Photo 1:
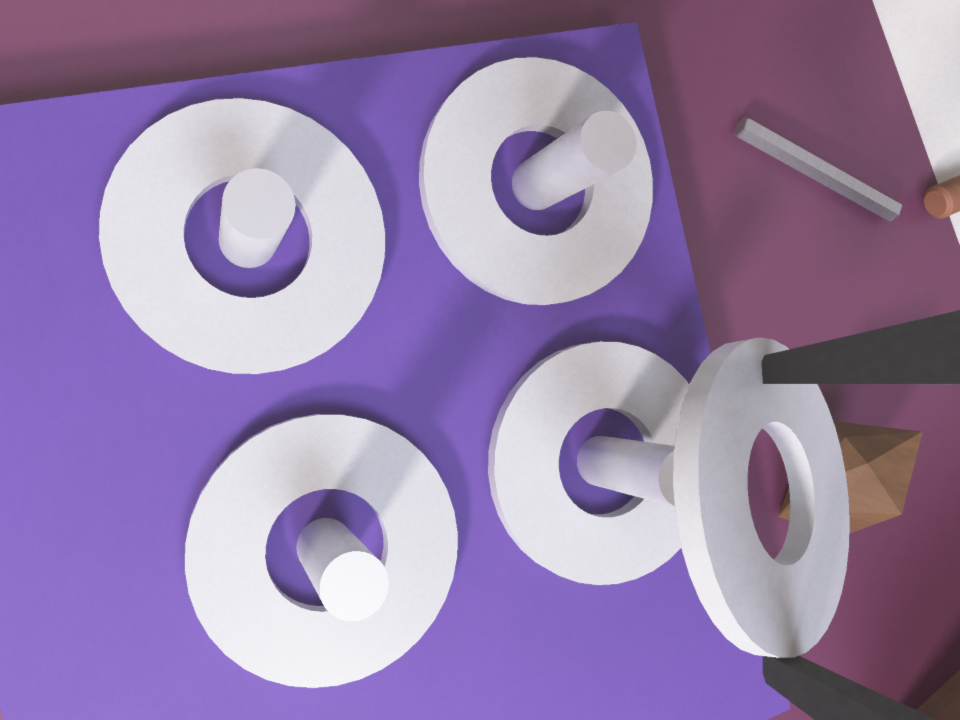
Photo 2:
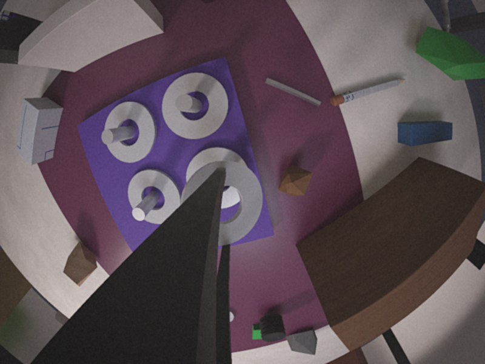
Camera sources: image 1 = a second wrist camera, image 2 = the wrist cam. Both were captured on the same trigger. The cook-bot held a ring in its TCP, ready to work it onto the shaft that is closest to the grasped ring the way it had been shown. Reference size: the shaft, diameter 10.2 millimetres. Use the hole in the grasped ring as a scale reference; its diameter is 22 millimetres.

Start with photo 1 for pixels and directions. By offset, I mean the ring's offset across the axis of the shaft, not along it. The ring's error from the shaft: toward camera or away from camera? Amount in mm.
Away from camera, 6.3 mm.

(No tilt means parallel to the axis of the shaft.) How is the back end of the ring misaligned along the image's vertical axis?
Tilted up

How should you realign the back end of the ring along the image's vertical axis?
Tilt it down

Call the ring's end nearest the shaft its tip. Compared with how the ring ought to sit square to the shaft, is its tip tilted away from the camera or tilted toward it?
Toward it
